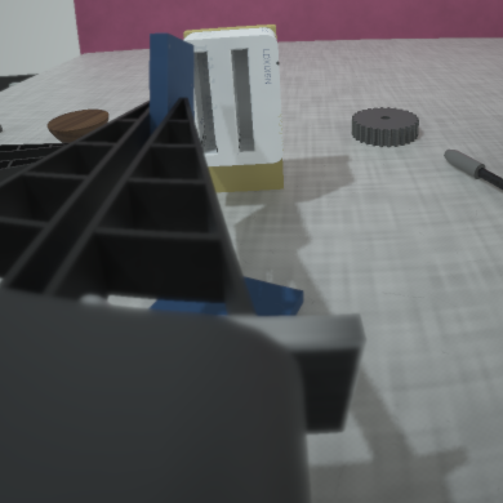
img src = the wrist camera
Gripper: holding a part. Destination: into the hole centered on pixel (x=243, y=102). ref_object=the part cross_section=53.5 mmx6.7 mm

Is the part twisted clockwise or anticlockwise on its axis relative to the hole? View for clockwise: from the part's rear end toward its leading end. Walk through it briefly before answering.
Across its leading end, its midline runs from (187, 45) to (188, 157)
Matched to the hole, that would run from (184, 45) to (191, 157)
So it's rolled about 3° clockwise
So: clockwise
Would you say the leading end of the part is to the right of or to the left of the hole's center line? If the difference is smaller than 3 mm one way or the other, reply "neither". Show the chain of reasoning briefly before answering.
Leading end at (187, 102), hole at (243, 102)
Gap along the axis ≈ 17.1 mm
Pushed straight in, it lands at (192, 92)
Its miss has a component of 51.5 px to the left
Scale that way ≈ 1.96 px/mm
Offset = 51.5 / 1.96 = 26.3 mm
So: left
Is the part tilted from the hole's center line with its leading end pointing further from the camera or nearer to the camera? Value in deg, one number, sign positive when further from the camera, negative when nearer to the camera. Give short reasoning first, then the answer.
Leading end at (187, 102)
50 mm back along its center line: (159, 108)
If it were straight, that would be at (166, 142)
The difference has a component of 29.2 px nearer to the camera
At about 2.54 px/mm, that's 29.2 / 2.54 = 11.5 mm
Its rear end leans asin(11.5 / 50) = 13° that way, so its leading end points further from the camera
So: 13
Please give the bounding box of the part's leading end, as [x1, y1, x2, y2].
[180, 45, 195, 158]
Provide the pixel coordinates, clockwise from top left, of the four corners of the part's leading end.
(180, 45), (194, 45), (195, 158), (181, 157)
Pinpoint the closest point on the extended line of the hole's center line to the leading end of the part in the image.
(241, 113)
